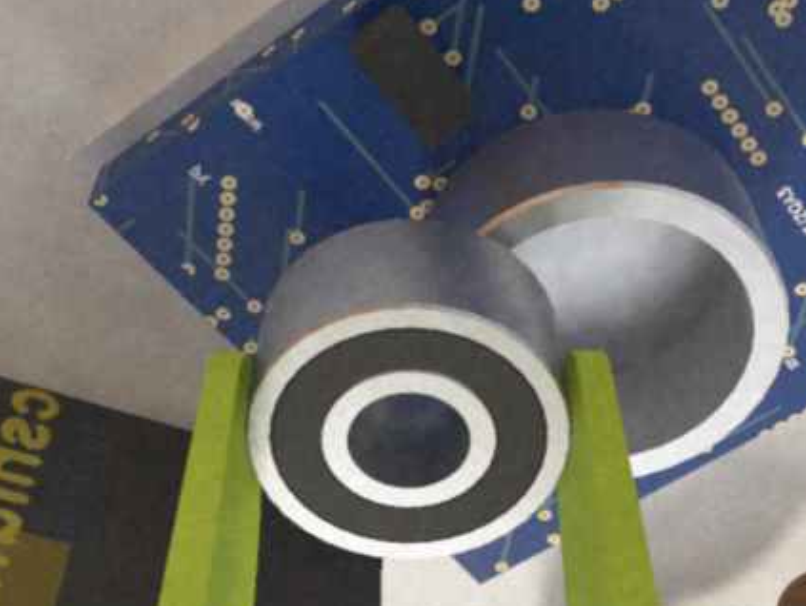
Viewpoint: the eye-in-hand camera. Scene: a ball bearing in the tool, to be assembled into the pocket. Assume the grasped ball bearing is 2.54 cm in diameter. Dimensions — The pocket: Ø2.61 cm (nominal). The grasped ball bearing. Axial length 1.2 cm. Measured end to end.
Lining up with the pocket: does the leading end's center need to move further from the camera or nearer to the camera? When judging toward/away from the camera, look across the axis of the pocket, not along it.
Further

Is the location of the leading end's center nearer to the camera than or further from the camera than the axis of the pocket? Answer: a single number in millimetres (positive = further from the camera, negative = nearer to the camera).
-3

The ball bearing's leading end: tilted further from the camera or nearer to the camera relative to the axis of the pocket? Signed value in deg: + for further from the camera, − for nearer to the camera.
+1

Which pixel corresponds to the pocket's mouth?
[604, 345]

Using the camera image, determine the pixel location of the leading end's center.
[409, 348]

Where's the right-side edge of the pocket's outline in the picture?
[754, 329]

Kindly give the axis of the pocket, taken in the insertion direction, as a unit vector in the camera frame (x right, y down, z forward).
[-0.02, -0.57, 0.82]

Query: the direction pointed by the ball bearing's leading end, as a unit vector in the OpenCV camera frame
[-0.01, -0.56, 0.83]

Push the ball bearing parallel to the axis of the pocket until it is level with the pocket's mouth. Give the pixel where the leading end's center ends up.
[409, 336]

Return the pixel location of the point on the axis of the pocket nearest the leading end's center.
[606, 357]
